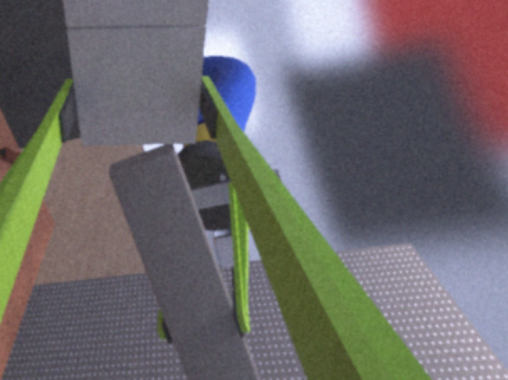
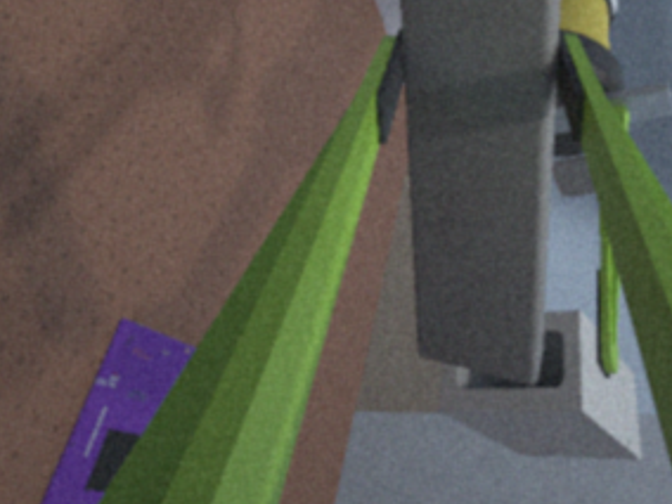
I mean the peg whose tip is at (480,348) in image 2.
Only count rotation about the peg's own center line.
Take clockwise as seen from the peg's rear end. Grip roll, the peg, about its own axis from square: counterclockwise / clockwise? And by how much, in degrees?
clockwise, 15°

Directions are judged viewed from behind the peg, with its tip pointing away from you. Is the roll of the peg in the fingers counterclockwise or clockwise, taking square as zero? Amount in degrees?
clockwise, 15°

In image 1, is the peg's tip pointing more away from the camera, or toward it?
toward
